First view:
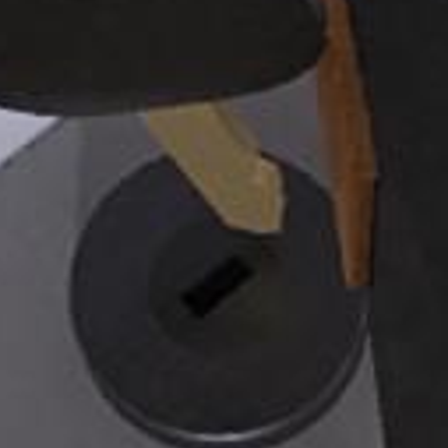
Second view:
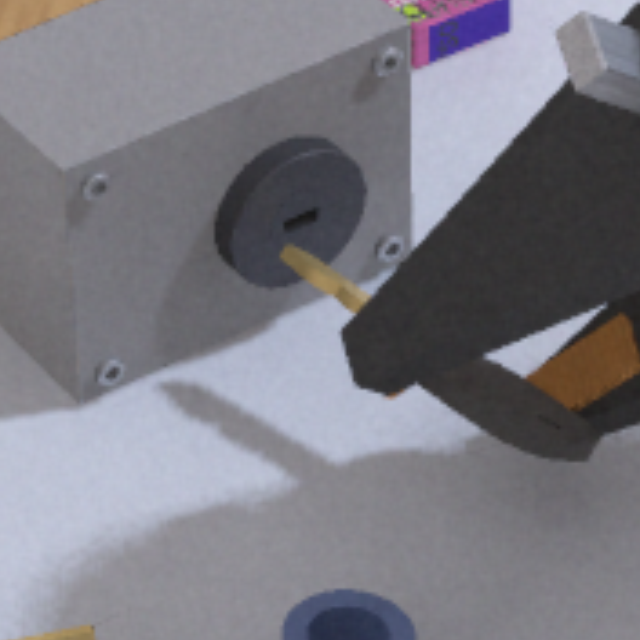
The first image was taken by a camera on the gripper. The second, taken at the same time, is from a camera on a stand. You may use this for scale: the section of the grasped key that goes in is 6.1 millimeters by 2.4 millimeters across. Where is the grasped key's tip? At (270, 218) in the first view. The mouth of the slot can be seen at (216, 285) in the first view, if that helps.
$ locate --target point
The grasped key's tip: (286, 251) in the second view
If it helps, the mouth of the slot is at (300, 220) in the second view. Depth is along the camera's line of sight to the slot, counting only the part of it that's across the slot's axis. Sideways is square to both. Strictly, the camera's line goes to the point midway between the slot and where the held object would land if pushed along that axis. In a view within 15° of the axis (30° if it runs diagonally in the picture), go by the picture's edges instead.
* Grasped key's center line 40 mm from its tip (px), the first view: (134, 39)
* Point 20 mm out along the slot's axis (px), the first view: (196, 203)
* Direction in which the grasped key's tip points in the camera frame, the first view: [0.32, 0.51, 0.80]
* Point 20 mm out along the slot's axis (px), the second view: (377, 284)
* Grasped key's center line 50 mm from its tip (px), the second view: (528, 420)
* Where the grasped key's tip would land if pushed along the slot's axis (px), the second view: (267, 235)
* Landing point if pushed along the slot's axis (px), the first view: (273, 238)
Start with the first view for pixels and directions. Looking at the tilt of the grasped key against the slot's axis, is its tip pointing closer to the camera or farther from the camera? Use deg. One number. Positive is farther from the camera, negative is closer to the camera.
0
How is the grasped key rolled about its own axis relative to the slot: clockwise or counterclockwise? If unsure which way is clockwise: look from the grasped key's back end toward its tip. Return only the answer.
Clockwise
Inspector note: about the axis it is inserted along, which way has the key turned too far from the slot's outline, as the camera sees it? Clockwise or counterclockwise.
clockwise
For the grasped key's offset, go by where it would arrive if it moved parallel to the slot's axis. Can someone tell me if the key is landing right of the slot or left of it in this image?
It's landing right of it.
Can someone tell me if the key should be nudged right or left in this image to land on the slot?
It should be nudged left.
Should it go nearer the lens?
Yes
